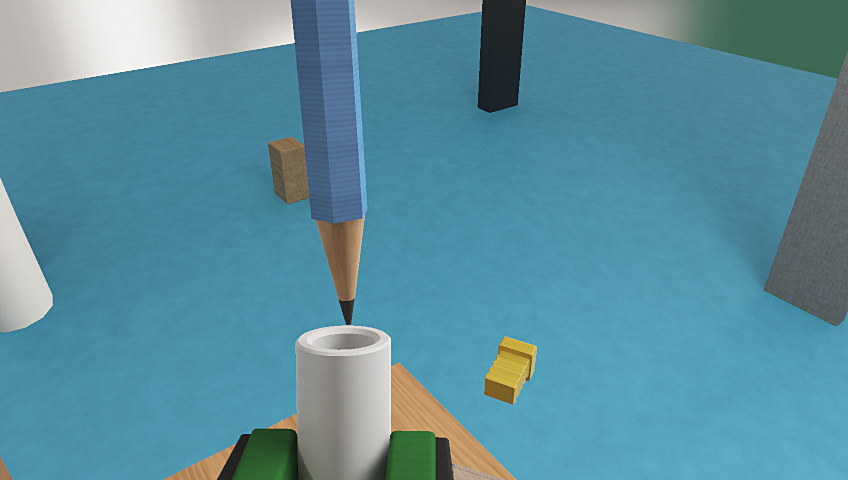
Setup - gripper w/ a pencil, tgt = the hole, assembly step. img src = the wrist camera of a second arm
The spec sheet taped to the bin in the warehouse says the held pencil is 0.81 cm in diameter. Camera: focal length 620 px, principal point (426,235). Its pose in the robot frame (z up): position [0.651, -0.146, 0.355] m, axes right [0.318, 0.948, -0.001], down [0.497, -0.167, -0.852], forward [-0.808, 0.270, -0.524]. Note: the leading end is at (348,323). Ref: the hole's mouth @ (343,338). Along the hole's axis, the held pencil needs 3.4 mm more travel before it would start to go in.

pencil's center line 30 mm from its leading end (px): (332,119)
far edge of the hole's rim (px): (343,329)
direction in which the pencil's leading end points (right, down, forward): [0.03, 0.94, 0.34]
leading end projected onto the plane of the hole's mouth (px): (348,346)
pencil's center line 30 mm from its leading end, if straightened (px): (347,117)

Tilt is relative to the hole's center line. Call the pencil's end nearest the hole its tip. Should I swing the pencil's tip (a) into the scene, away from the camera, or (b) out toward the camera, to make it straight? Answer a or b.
b

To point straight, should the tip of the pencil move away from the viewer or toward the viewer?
toward

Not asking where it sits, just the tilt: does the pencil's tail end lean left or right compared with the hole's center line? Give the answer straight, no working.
left

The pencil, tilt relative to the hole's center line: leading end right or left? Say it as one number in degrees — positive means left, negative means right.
-4

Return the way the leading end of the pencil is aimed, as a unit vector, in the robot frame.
[0.20, -0.04, -0.98]

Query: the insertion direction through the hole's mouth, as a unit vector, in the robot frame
[0.38, -0.14, -0.92]

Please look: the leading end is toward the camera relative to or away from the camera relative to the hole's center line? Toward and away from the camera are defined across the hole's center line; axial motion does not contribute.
toward

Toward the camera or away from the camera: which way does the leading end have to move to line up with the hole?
away

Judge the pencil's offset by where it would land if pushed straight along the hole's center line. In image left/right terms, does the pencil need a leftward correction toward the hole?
Yes
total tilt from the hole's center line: 12°
